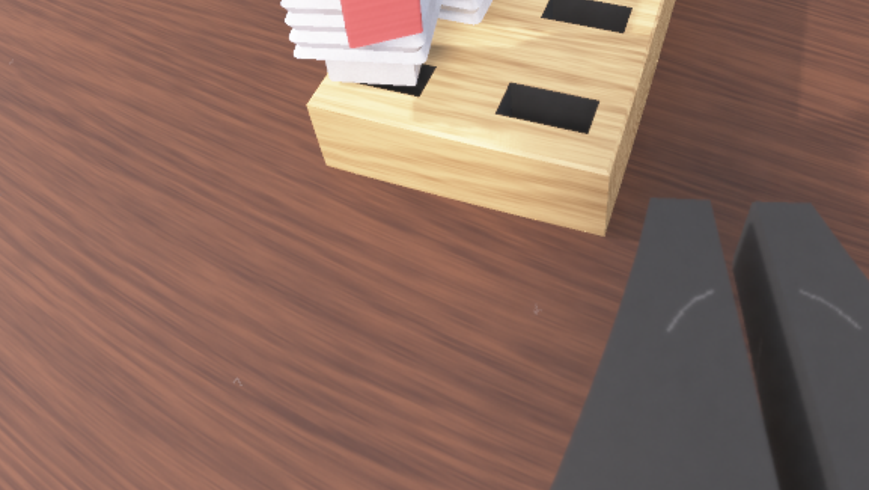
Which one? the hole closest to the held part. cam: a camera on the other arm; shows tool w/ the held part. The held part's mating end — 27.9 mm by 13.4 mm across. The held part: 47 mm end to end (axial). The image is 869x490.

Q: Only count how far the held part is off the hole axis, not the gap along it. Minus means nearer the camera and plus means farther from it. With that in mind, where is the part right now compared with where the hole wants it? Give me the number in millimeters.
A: +1.7 mm

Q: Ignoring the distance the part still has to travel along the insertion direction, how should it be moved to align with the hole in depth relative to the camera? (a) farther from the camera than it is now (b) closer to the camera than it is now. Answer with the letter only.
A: b

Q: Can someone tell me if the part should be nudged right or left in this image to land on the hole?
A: It should be nudged right.

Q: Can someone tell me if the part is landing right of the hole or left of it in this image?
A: It's landing left of it.

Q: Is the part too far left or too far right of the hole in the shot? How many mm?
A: Left, 2.8 mm

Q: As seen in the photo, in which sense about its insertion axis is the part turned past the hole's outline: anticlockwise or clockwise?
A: anticlockwise
